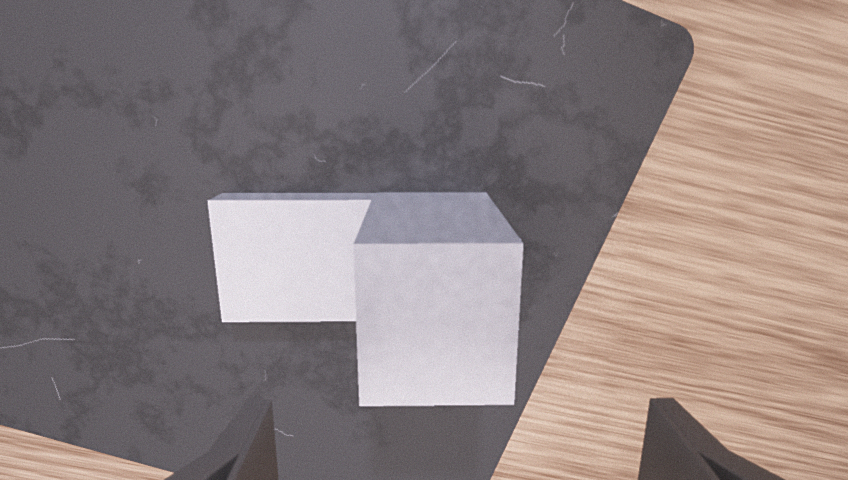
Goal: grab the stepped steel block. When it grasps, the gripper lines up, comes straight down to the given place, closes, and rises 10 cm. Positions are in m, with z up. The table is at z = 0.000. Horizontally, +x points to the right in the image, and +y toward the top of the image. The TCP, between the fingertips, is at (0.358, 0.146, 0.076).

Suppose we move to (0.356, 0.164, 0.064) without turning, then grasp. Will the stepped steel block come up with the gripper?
No.
